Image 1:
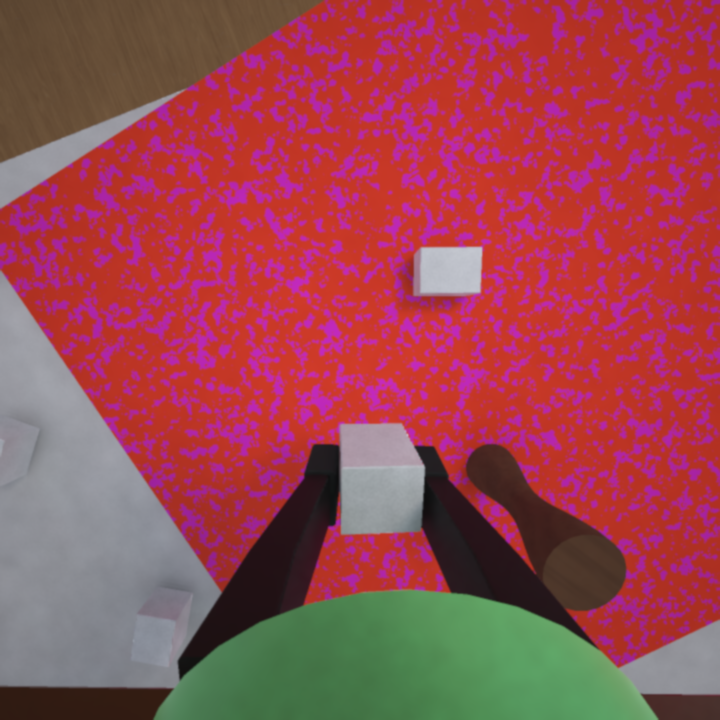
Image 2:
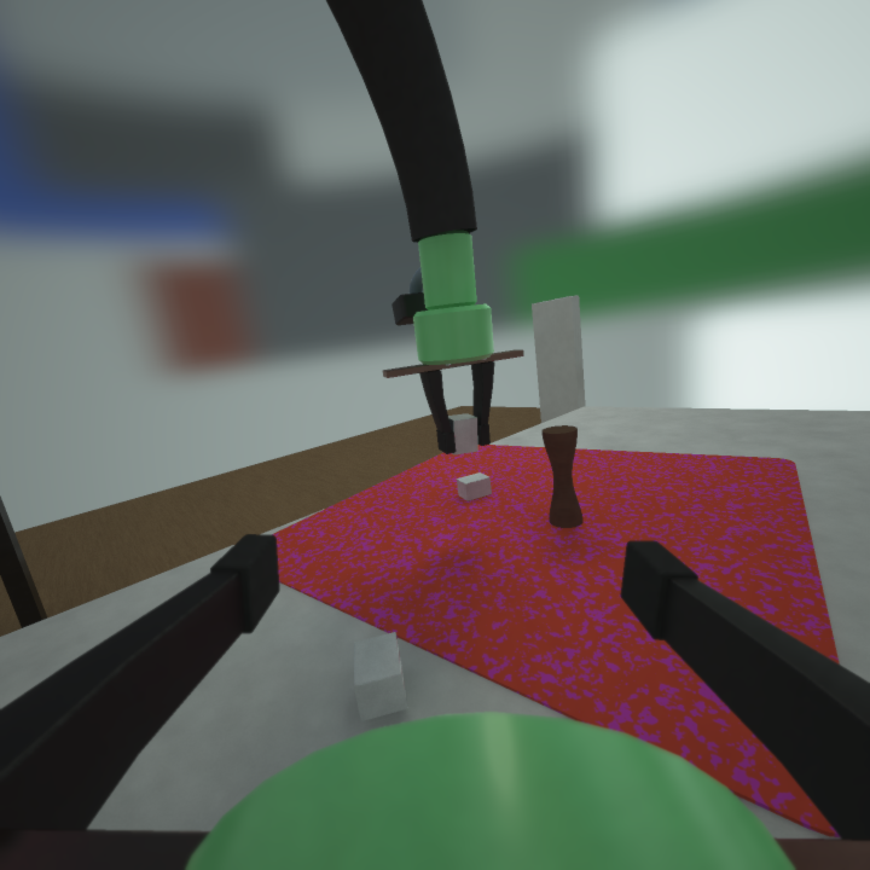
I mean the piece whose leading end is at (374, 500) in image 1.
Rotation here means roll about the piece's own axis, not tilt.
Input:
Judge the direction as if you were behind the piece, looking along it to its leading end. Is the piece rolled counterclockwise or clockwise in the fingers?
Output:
counterclockwise
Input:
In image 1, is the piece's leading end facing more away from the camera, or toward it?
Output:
away
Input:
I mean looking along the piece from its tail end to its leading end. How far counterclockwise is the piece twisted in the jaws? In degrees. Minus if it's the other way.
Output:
4
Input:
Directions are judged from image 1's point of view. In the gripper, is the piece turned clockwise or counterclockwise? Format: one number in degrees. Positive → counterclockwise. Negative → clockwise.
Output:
4
